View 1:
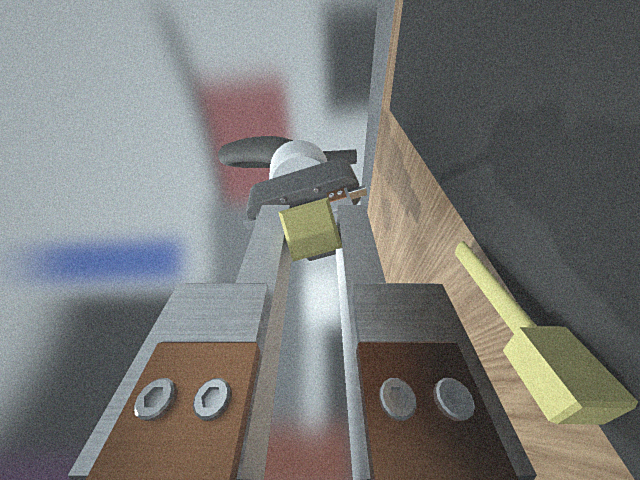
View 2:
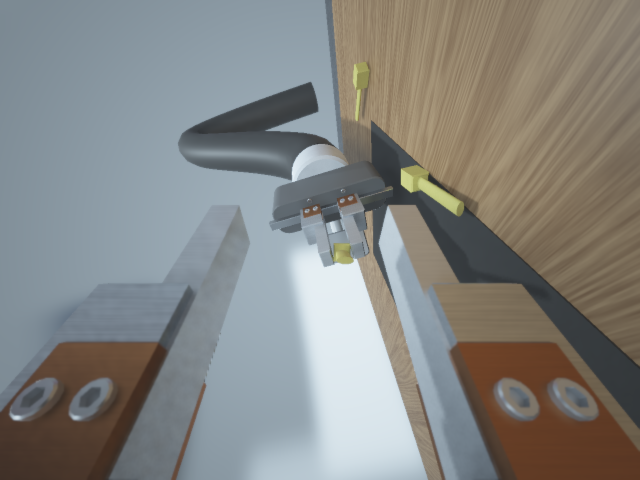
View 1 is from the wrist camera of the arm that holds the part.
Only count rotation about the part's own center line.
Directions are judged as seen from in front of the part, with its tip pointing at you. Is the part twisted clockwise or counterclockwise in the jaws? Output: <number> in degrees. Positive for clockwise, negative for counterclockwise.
16

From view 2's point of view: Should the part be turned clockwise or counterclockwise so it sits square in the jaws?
counterclockwise
